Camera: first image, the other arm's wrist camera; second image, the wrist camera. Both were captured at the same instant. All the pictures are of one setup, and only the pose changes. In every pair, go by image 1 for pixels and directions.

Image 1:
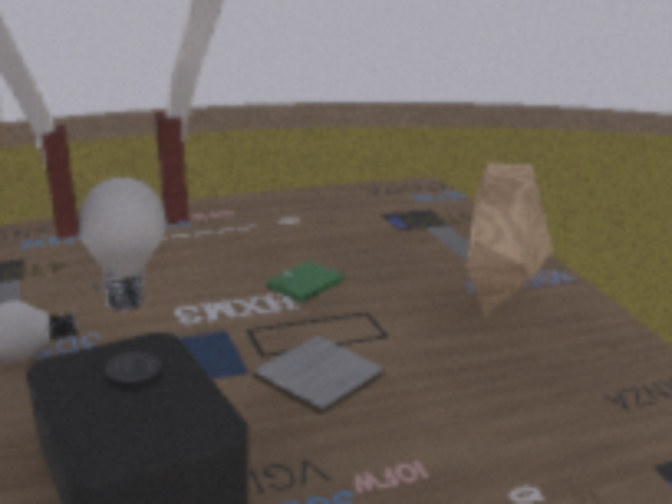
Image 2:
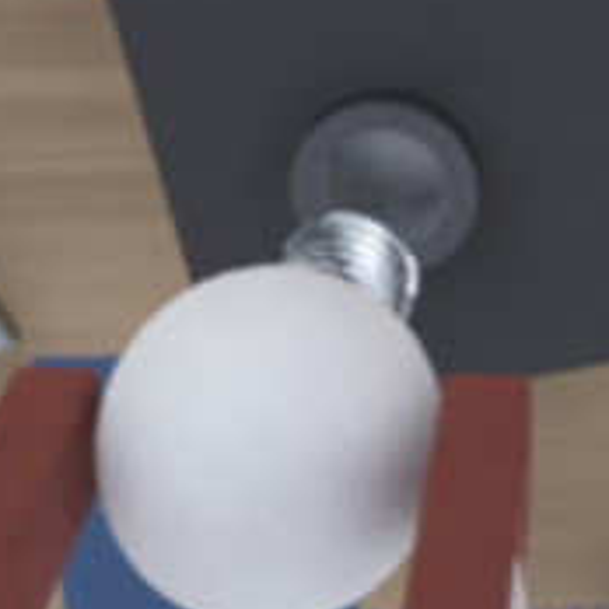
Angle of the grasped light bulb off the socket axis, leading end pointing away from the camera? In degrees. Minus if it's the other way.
-0.3
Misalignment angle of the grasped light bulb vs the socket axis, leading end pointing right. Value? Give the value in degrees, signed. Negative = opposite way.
-3.2
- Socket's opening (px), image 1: (132, 366)
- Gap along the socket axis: 25.1 mm

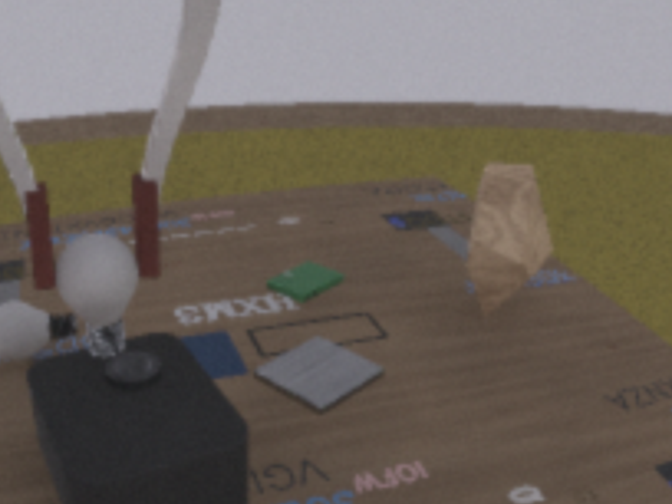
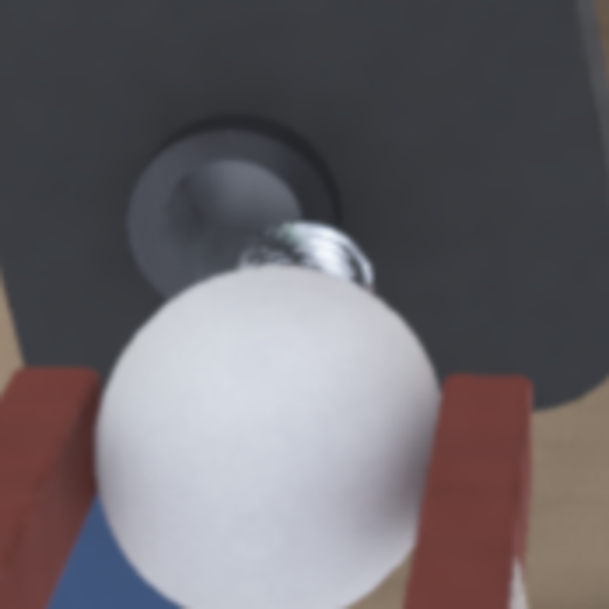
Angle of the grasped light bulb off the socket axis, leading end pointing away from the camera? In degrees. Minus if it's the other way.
+1.3
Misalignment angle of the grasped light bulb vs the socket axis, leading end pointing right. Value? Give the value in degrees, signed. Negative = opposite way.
+2.2
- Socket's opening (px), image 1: (132, 366)
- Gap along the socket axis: 6.6 mm

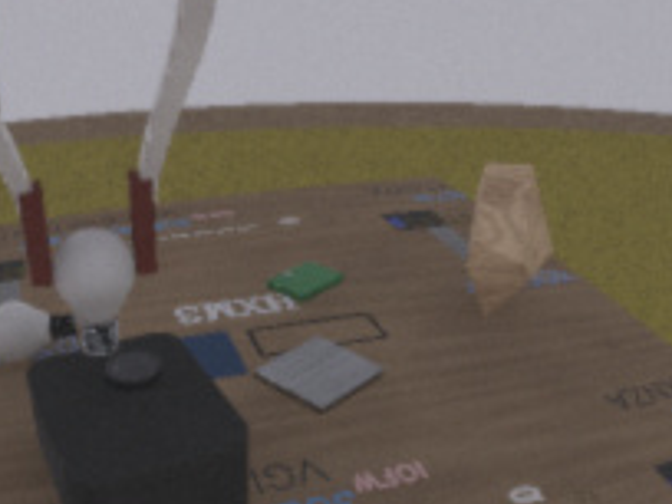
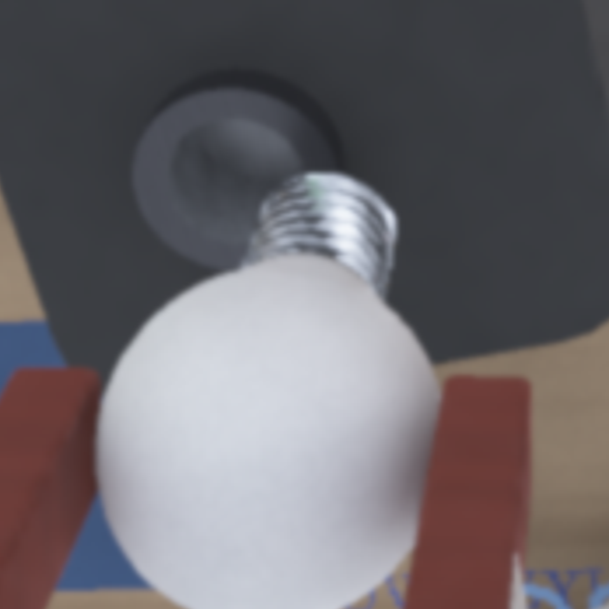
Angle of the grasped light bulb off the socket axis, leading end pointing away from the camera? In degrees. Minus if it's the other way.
-4.5
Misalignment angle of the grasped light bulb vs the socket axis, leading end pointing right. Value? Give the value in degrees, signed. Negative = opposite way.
-0.8
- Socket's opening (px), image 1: (132, 366)
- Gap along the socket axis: 8.1 mm

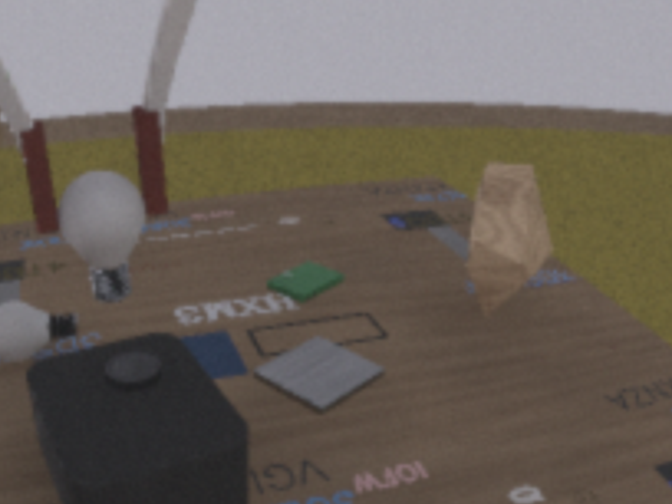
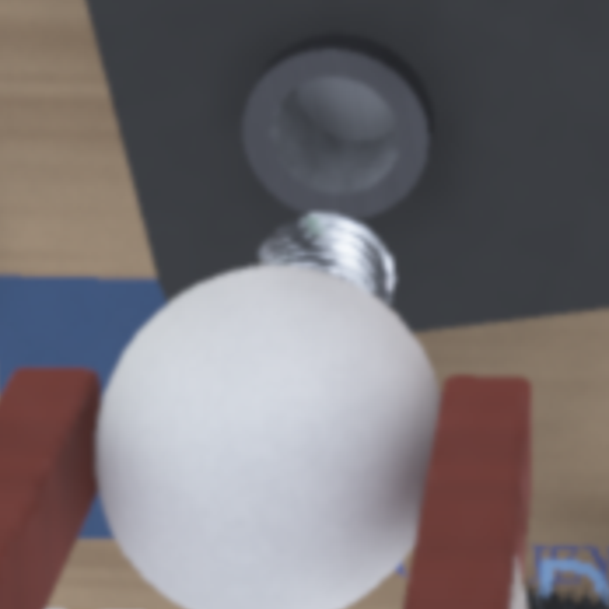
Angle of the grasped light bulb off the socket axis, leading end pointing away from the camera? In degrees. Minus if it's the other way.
+2.5
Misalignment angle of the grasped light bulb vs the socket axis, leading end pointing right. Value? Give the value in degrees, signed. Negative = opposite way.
+1.9
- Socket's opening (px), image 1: (132, 366)
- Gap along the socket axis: 27.1 mm
